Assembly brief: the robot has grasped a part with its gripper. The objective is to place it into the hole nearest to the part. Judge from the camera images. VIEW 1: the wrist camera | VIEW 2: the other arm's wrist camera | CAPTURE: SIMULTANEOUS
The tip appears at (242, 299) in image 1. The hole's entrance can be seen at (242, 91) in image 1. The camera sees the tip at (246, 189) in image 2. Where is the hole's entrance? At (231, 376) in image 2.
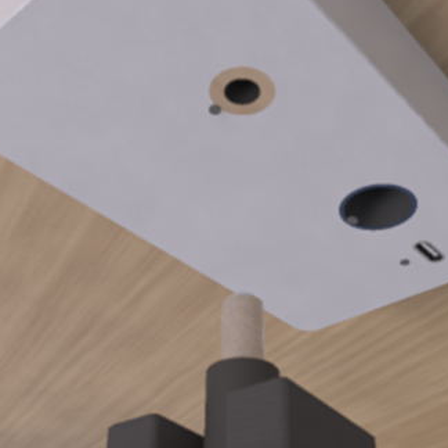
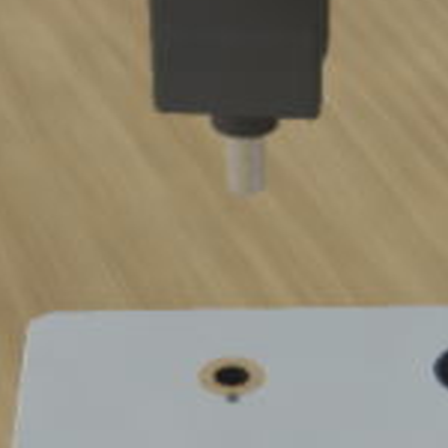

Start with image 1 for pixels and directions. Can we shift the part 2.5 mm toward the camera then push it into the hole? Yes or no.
Yes. It's already straight, so go ahead.
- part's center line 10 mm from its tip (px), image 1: (242, 366)
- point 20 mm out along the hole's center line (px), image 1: (240, 196)
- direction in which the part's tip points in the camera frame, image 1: [0.00, -0.87, 0.50]
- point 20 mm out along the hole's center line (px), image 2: (231, 271)
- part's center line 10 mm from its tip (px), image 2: (245, 128)
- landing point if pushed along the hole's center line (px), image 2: (246, 381)
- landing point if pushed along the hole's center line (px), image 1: (244, 103)
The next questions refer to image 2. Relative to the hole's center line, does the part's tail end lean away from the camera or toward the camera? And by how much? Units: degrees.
1° away
